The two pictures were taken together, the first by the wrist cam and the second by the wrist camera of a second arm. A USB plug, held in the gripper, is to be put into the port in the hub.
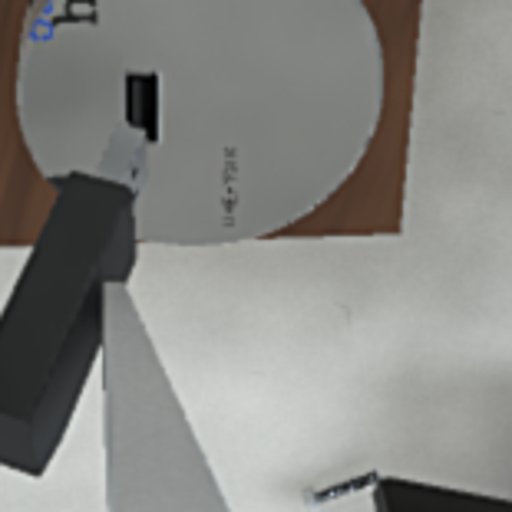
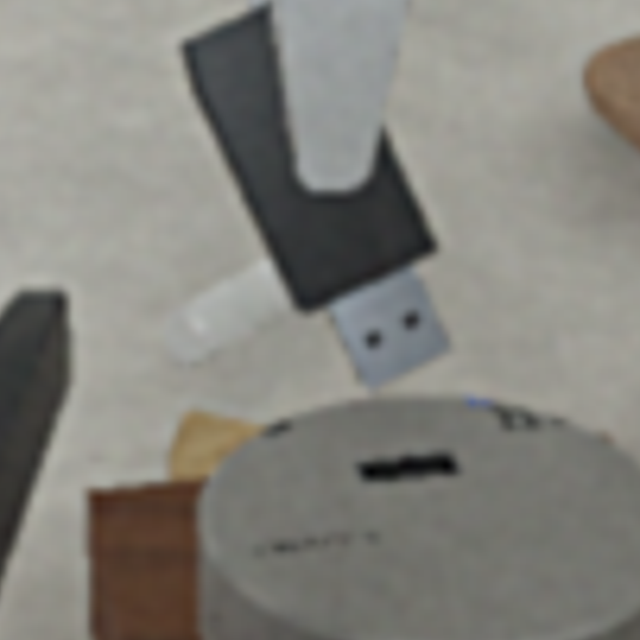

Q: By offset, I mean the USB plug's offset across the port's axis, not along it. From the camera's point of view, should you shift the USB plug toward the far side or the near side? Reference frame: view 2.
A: The near side
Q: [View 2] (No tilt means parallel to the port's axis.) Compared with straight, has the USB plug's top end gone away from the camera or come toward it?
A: Away
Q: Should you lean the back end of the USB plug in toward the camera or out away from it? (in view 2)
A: toward
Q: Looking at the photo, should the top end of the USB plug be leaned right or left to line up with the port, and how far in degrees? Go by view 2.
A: Right, 27.4°
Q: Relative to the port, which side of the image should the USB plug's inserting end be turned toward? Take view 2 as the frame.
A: Left
